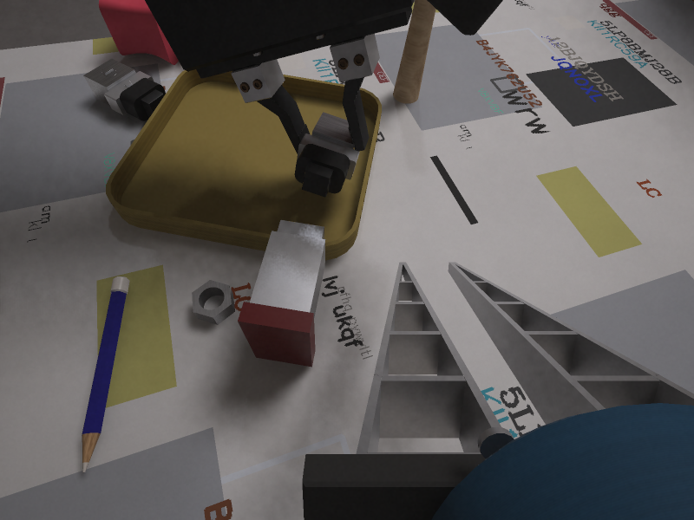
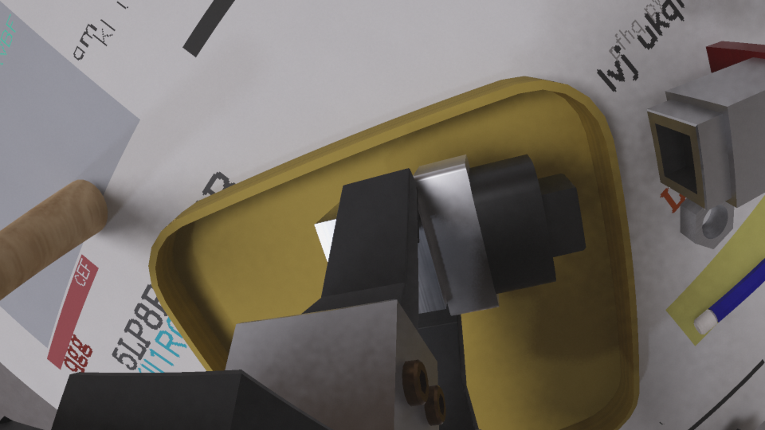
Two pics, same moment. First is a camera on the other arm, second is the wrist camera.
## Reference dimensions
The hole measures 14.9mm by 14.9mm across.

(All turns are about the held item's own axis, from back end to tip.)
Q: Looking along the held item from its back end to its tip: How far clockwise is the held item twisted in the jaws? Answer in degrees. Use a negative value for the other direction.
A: -29.9

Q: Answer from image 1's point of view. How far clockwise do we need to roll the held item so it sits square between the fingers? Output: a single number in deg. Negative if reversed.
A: -29.9

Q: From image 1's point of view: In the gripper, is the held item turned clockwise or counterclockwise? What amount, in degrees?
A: 29.9° clockwise

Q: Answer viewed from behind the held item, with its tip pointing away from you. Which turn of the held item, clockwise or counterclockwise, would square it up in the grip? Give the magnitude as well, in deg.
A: 29.9° clockwise
